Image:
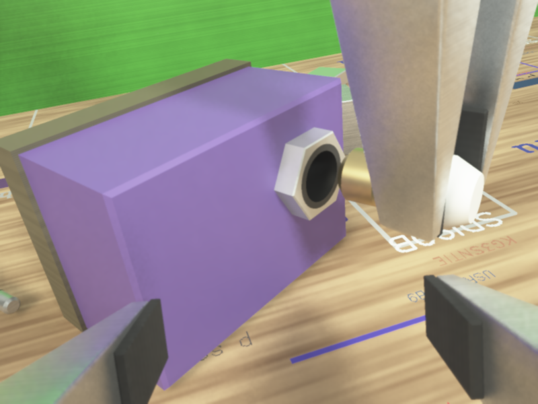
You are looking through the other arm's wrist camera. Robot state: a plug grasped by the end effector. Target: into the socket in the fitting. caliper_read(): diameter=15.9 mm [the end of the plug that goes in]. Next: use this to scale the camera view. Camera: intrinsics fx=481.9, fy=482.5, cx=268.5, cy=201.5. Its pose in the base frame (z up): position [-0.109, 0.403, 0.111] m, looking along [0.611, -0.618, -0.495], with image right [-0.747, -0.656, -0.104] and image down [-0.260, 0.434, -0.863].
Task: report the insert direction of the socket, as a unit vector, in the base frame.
[1.00, 0.00, 0.00]
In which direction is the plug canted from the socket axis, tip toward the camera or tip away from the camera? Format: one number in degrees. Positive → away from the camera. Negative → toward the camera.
-5
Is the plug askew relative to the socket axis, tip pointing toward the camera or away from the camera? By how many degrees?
5 deg toward
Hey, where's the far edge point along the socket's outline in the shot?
(335, 180)
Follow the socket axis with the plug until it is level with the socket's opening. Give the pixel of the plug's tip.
(321, 166)
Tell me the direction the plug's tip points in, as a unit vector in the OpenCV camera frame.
[-0.81, -0.21, 0.54]
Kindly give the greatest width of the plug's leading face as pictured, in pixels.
37
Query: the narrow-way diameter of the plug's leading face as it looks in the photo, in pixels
16
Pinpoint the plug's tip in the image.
(346, 172)
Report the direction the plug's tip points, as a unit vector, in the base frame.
[0.99, 0.11, 0.00]
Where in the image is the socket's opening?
(321, 176)
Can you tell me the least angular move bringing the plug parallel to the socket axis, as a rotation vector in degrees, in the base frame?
[0, 0, -6]
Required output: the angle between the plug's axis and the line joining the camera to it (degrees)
65
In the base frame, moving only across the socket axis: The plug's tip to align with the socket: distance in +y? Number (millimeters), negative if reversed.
0.0
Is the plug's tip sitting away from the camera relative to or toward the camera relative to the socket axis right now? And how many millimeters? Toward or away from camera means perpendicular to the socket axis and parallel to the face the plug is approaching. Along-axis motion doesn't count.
1.9 mm toward
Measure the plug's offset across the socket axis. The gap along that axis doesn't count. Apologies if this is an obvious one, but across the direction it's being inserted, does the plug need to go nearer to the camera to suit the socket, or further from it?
further
